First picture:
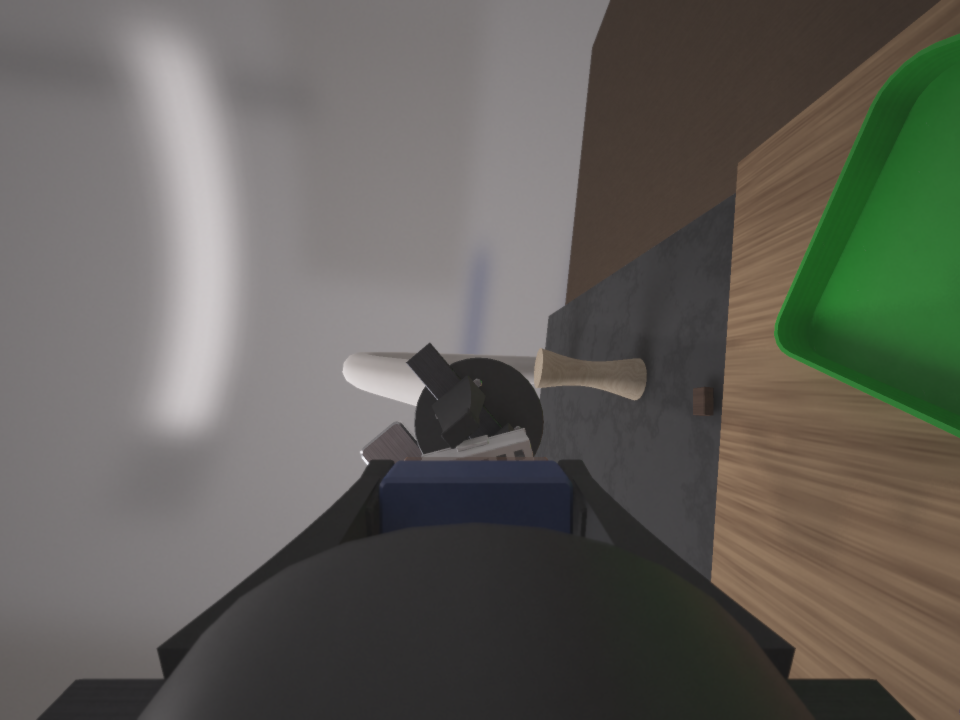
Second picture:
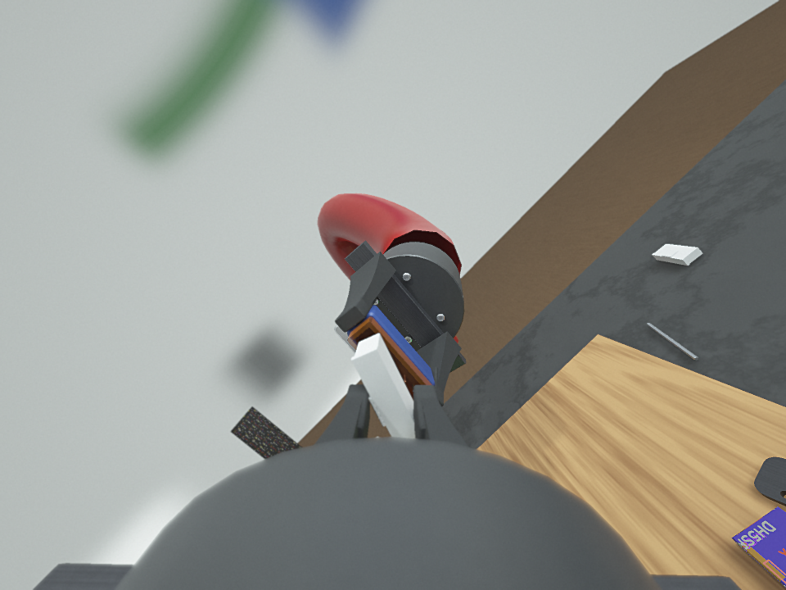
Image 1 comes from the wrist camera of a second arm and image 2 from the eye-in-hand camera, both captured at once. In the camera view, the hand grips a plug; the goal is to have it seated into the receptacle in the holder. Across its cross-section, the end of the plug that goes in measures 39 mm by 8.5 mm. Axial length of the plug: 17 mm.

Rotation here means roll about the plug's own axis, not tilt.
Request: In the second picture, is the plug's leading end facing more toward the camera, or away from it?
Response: away

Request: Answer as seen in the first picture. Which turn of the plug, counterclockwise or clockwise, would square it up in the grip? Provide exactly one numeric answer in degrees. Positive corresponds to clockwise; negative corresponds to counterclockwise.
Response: -26

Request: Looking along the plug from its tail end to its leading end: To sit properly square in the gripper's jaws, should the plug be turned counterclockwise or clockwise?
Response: clockwise
